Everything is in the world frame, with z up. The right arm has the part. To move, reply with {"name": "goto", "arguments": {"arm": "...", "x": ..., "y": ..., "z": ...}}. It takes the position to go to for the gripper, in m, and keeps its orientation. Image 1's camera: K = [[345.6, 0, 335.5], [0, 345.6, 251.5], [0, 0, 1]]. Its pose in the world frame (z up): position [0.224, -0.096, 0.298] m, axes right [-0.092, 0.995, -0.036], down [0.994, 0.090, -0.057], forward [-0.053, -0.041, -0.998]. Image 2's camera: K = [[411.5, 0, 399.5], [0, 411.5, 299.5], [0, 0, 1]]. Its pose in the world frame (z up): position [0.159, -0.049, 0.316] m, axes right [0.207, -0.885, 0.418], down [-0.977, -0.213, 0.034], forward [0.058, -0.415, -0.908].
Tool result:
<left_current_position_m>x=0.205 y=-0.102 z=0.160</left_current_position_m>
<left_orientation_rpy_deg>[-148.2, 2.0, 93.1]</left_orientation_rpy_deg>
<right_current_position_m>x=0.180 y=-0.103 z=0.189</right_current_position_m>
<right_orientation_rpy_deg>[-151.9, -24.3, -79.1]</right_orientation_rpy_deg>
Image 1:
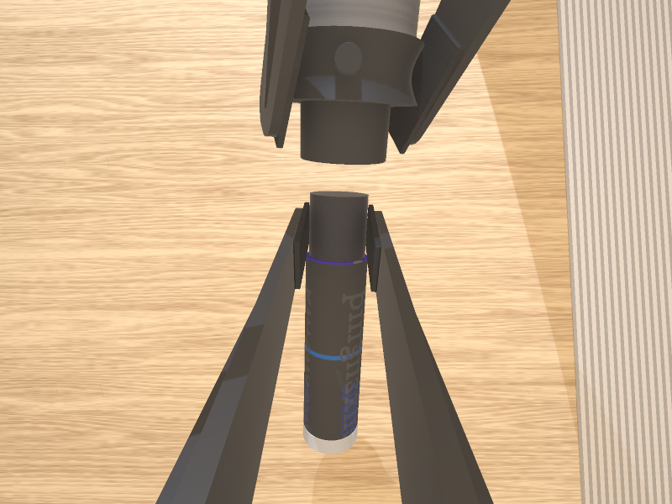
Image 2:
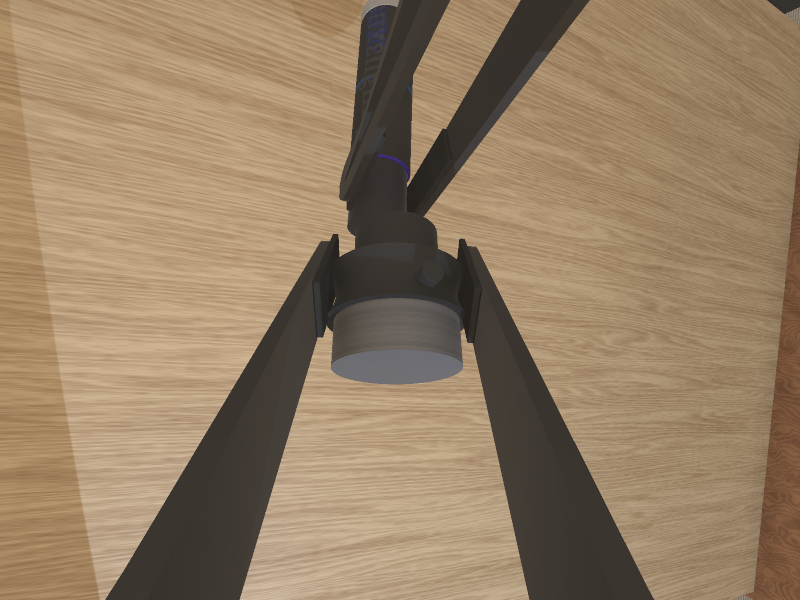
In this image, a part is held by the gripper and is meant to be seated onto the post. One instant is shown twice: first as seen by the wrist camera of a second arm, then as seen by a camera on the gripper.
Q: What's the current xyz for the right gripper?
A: x=0.180 y=-0.103 z=0.189
